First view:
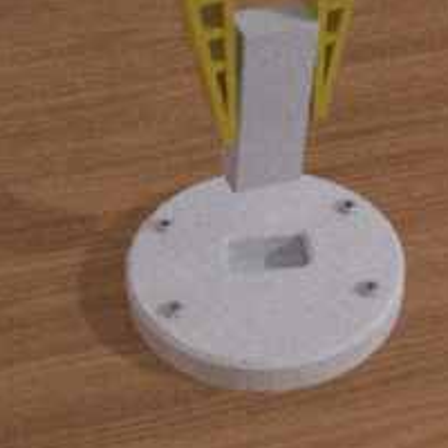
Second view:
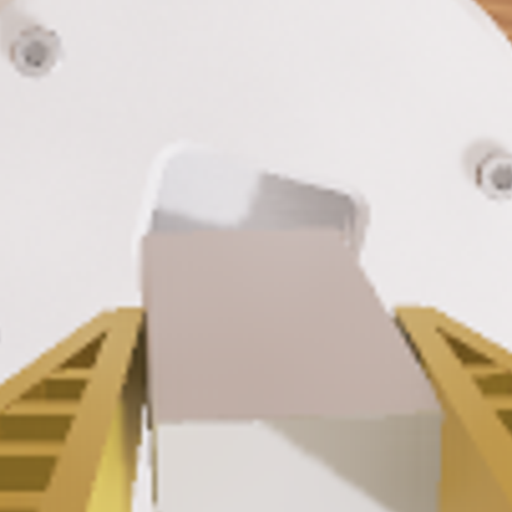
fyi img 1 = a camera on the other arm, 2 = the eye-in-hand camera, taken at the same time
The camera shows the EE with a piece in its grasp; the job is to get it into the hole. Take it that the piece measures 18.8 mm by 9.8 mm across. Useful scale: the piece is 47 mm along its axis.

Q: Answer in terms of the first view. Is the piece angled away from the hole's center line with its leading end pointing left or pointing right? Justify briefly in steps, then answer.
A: Leading end at (260, 175)
30 mm back along its center line: (268, 79)
If it were straight, that would be at (257, 78)
The difference has a component of 11.0 px right
At about 4.18 px/mm, that's 11.0 / 4.18 = 2.6 mm
Its rear end leans asin(2.6 / 30) = 5° that way, so its leading end points left
Answer: Left
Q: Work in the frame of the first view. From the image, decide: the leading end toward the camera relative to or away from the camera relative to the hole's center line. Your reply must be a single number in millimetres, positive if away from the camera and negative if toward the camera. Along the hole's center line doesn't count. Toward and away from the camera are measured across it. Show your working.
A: The first view: leading end at (260, 175), hole at (267, 250)
The second view: leading end at (241, 281), hole at (250, 231)
Let g be the gap along the axis, d the offset away from the first view's camera, and s the offset to the right in the first view
s ≈ -1.4 mm
In the first view it looks 19.4 mm out along the axis: 0.72 g + 0.7 d = 19.4
In the second view it looks 4.6 mm out along the axis: 0.21 g - 0.89 d + 0.39 s = 4.6
Solving: g = 26.5 mm, d = 0.5 mm
Answer: 0.5
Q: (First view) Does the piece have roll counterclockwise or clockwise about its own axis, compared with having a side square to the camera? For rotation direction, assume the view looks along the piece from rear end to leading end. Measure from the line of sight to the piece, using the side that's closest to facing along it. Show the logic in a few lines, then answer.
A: Across its leading end, its midline runs from (226, 182) to (293, 167)
Square to the camera, that would run from (224, 172) to (296, 178)
So it's rolled about 26° counterclockwise
Answer: Counterclockwise
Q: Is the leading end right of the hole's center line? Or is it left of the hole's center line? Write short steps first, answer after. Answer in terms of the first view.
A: Leading end at (260, 175), hole at (267, 250)
Gap along the axis ≈ 26.5 mm
Pushed straight in, it lands at (262, 248)
Its miss has a component of 5.0 px left
Scale that way ≈ 3.61 px/mm
Offset = 5.0 / 3.61 = 1.4 mm
Answer: Left
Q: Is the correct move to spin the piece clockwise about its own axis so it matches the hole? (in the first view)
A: Yes
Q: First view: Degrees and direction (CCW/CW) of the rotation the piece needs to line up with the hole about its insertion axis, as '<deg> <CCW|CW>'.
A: 15 CW
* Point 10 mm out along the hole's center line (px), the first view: (266, 223)
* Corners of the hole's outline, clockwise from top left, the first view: (225, 237), (303, 229), (310, 262), (230, 270)
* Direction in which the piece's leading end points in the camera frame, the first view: [-0.06, 0.66, 0.75]
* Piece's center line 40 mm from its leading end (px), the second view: (291, 448)
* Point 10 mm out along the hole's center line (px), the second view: (251, 252)
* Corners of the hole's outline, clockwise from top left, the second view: (168, 148), (363, 200), (330, 312), (139, 263)
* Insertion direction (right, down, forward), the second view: [-0.04, -0.27, 0.96]
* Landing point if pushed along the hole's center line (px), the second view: (240, 222)
